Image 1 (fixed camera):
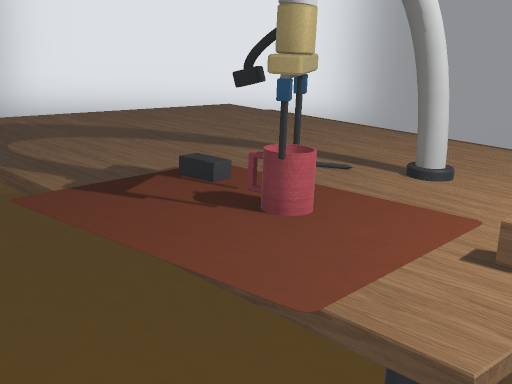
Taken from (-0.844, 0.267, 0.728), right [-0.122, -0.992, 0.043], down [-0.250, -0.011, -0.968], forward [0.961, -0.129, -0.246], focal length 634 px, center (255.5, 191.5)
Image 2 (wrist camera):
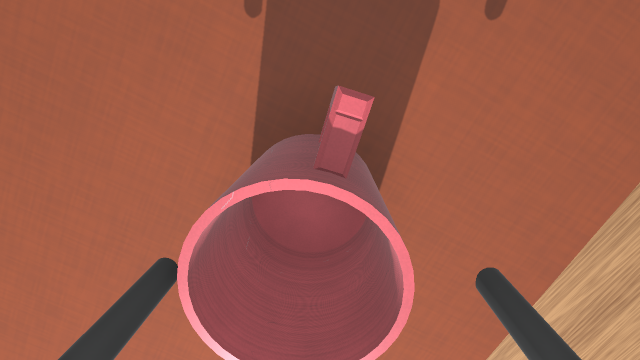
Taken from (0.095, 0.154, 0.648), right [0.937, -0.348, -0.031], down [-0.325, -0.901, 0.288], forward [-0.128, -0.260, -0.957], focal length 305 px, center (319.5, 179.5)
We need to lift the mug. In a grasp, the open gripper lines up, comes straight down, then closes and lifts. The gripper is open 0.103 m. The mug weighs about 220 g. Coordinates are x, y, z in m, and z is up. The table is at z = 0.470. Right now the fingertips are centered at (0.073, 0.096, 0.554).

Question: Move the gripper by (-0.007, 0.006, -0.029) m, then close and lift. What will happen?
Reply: It's held firmly, and lifts cleanly.

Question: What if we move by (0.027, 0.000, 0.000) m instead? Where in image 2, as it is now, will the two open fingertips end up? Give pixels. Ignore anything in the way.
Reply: (248, 246) and (552, 254)

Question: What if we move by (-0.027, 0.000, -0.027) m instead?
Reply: (155, 252) and (384, 259)

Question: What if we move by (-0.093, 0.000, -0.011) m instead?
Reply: (2, 316) and (241, 324)

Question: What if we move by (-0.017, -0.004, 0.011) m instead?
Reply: (125, 311) and (438, 321)
